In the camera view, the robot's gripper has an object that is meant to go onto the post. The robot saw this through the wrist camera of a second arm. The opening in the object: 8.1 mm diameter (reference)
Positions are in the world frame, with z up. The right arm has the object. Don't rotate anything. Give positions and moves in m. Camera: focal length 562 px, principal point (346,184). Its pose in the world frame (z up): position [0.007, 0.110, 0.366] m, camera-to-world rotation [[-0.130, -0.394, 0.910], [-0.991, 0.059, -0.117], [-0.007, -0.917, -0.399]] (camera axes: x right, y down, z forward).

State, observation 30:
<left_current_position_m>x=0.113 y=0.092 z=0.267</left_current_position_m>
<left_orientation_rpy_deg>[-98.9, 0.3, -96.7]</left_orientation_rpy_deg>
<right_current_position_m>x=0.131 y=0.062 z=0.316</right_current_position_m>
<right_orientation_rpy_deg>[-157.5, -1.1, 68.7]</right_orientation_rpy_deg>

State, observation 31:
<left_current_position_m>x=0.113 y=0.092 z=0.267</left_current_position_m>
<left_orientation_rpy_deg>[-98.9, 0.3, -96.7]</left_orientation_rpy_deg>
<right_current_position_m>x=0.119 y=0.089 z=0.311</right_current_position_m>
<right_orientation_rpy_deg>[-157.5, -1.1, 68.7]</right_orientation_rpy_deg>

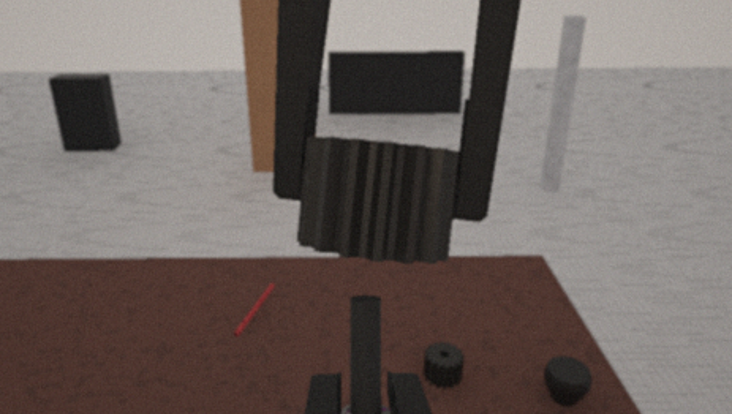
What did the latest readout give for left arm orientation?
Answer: [-98.9, 0.3, -96.7]
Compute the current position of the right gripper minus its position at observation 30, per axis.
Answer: x=-0.012 y=0.027 z=-0.005
